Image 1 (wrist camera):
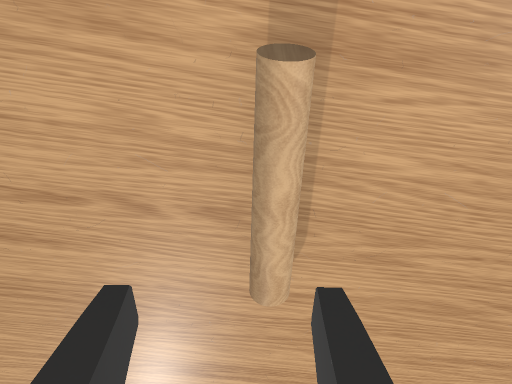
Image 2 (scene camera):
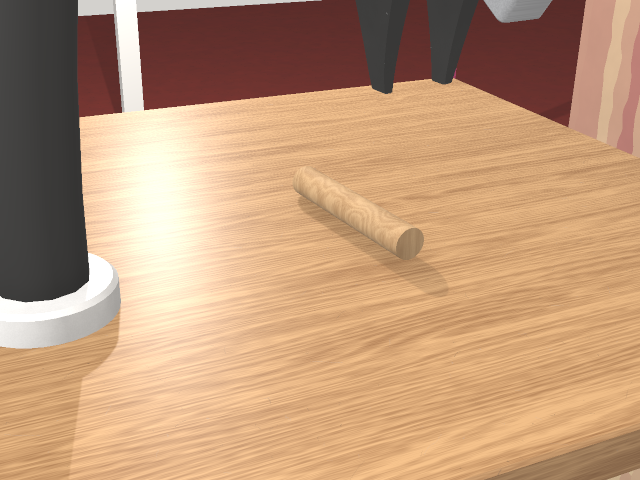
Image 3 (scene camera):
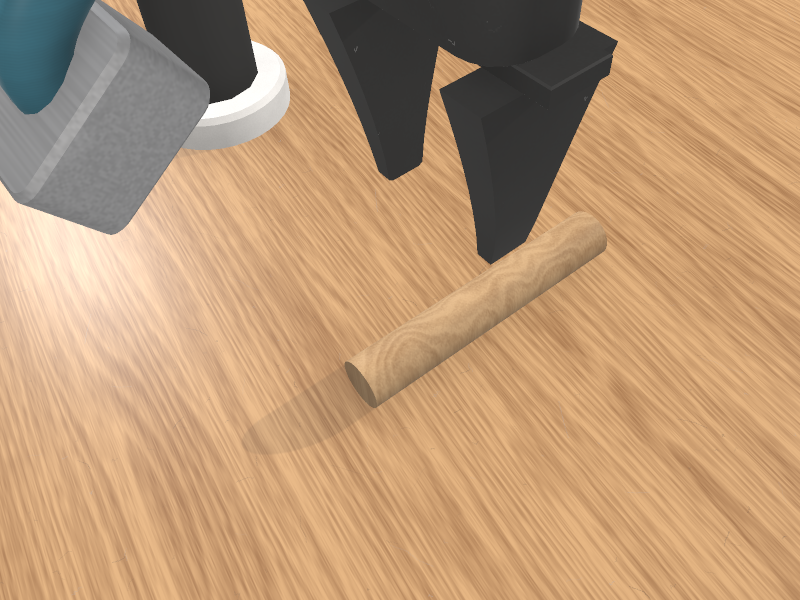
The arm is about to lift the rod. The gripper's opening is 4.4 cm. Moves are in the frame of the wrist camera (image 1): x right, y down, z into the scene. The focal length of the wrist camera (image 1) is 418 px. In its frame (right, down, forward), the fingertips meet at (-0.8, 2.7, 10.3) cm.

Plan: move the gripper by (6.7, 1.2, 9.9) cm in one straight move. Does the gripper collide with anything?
No
